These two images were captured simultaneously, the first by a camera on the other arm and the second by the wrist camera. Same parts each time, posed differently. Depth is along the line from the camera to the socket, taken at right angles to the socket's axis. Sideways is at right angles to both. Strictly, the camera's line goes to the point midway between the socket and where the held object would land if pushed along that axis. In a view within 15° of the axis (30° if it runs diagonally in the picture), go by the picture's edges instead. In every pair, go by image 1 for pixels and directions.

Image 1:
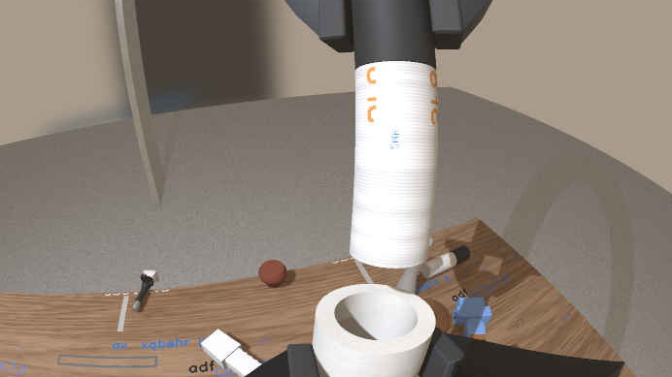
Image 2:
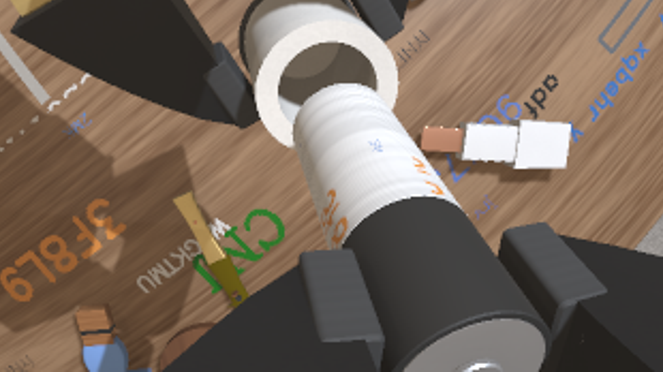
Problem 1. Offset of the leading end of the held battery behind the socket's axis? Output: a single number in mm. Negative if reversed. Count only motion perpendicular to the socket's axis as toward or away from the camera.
+2.2
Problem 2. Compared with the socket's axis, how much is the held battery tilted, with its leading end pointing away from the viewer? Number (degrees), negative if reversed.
-3
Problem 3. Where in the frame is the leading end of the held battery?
x=388, y=254
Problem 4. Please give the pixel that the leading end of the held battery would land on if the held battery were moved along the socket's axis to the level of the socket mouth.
x=379, y=308

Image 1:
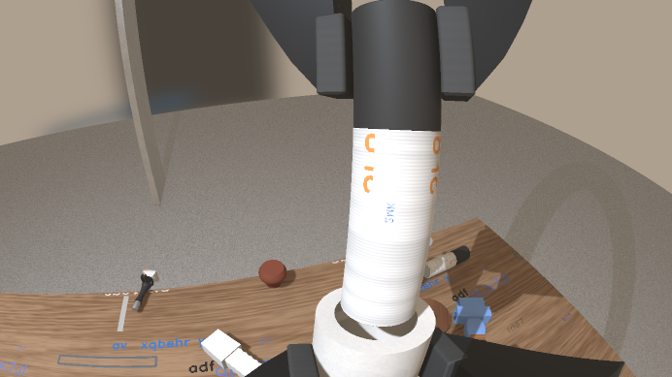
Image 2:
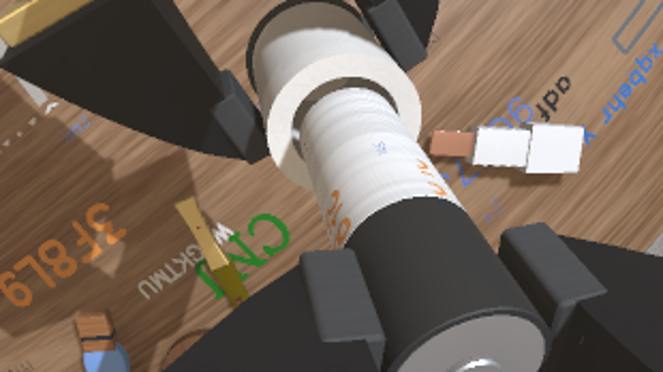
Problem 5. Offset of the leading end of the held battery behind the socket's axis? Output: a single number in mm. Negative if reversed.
0.0
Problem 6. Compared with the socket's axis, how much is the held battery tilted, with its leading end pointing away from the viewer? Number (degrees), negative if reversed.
0
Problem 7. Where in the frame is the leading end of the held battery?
x=378, y=304
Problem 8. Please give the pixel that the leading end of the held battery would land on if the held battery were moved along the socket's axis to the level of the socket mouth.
x=376, y=313

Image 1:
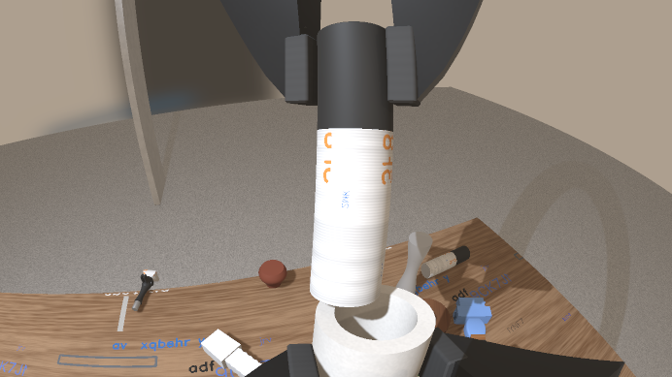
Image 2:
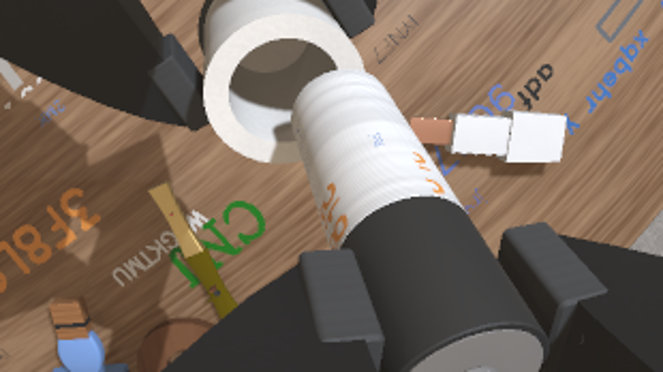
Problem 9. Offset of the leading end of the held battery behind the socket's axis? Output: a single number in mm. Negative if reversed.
+5.9
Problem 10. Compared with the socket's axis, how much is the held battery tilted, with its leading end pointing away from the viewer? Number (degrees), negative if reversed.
-5
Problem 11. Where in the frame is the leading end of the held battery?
x=344, y=291
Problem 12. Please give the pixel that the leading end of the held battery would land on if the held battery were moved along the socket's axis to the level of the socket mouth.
x=343, y=297

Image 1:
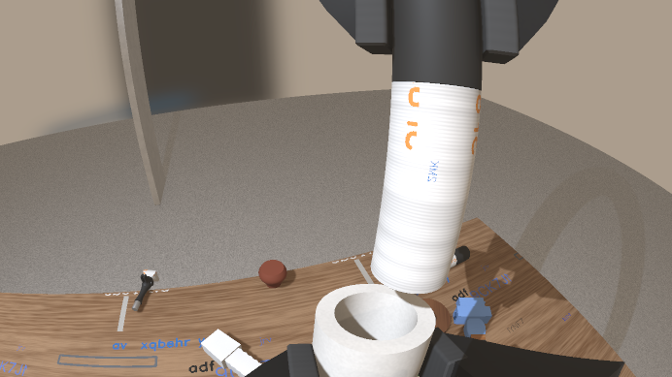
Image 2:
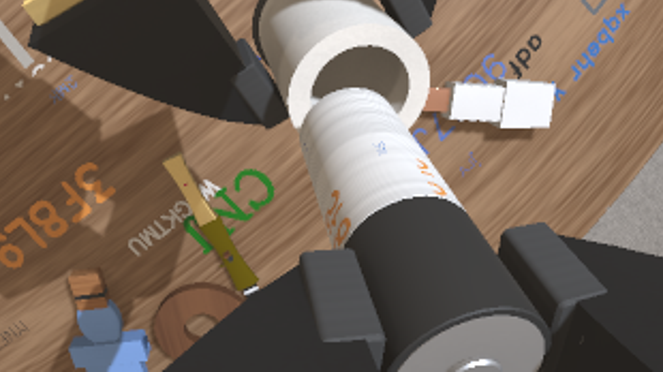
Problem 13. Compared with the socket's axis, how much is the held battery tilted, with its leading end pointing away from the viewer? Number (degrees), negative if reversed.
+5
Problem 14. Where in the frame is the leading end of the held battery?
x=408, y=271
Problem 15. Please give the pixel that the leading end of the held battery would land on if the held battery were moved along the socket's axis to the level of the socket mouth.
x=400, y=312

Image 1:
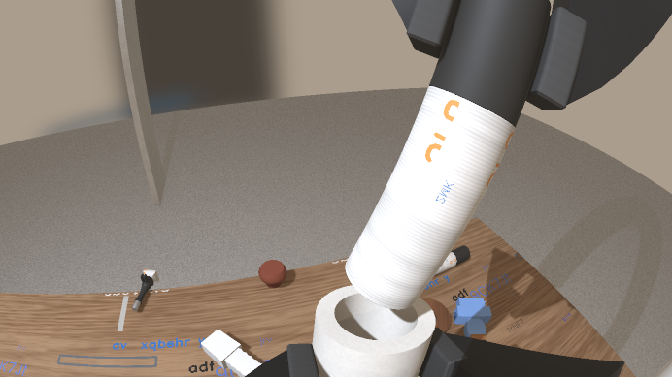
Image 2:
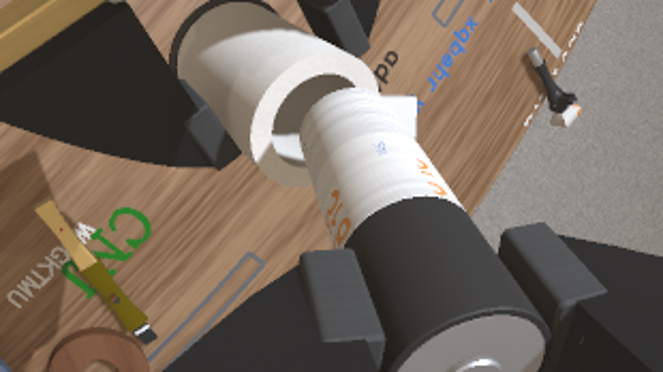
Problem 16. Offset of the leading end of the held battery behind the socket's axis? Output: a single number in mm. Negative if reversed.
-2.1
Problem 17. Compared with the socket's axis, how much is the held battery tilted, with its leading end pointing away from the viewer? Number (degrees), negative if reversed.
+5
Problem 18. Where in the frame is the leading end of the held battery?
x=381, y=280
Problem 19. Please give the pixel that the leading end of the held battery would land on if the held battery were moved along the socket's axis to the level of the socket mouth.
x=374, y=318

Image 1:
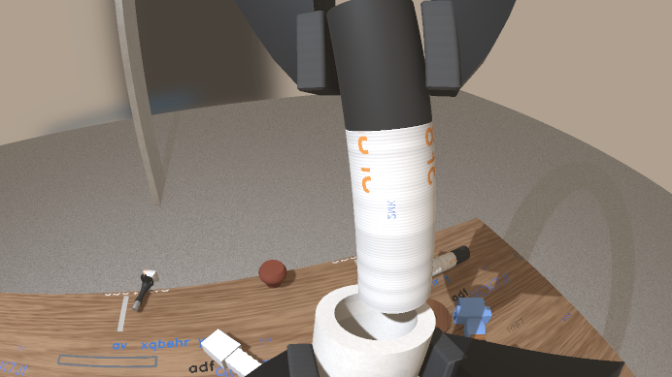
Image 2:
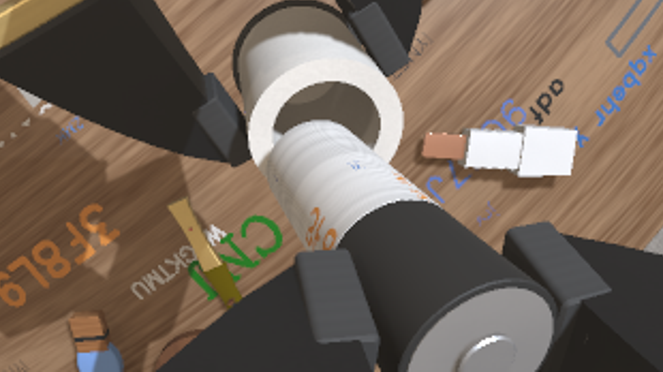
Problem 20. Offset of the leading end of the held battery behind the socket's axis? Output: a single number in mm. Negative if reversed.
+4.9
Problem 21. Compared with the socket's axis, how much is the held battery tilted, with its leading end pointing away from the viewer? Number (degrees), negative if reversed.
+7
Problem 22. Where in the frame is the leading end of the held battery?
x=394, y=291
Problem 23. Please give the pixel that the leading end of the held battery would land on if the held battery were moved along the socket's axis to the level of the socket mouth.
x=391, y=304
